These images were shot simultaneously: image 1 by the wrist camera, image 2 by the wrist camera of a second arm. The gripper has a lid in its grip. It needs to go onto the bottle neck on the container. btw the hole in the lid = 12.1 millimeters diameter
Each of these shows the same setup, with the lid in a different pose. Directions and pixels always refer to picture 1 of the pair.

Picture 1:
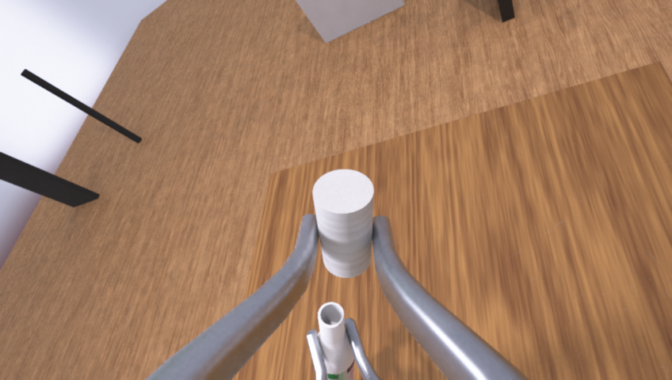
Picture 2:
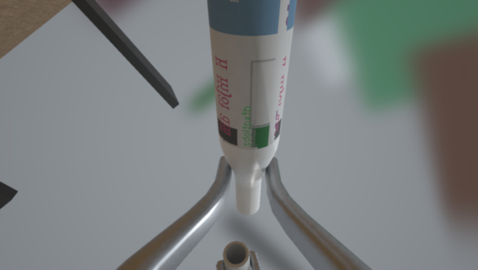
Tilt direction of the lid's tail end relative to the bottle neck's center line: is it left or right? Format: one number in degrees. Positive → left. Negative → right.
2

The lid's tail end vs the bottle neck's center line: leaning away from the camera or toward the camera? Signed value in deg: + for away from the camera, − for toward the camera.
0
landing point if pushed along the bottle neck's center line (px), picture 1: (347, 315)
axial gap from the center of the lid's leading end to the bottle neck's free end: 45.3 mm

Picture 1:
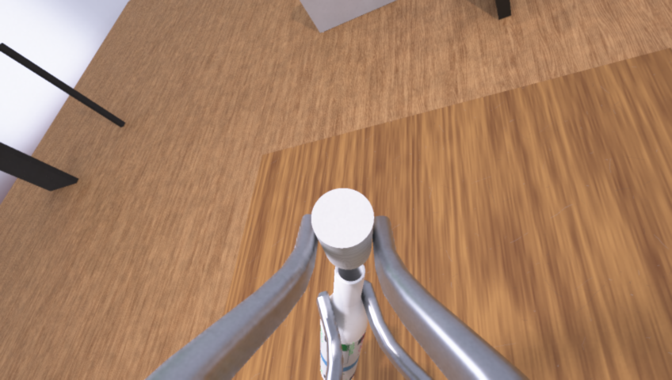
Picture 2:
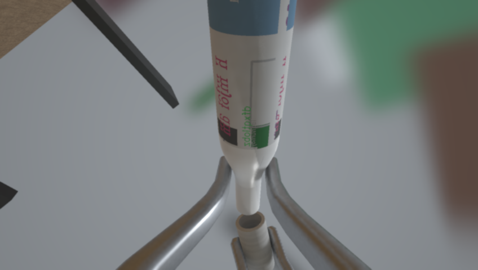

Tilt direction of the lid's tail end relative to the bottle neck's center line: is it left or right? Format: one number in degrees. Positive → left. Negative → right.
4

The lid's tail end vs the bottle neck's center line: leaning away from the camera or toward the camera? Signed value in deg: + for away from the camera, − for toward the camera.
-21
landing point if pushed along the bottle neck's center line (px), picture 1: (345, 268)
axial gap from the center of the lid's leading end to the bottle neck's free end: 14.7 mm

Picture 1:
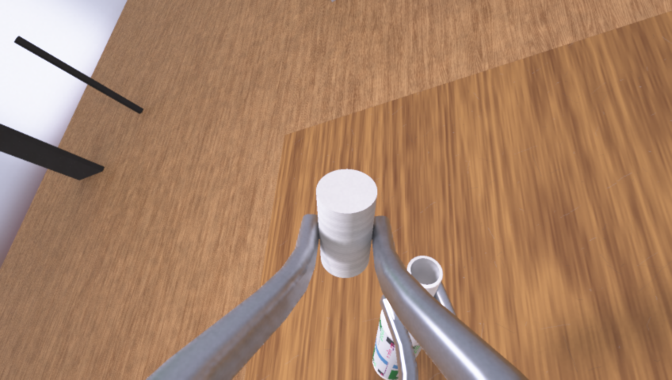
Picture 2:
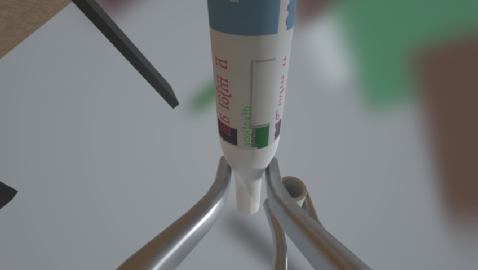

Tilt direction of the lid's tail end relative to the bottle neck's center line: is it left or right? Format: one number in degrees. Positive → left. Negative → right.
-1

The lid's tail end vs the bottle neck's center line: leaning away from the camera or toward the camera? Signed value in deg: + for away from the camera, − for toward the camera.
5
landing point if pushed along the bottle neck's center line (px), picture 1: (345, 258)
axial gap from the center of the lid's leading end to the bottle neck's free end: 1.5 mm
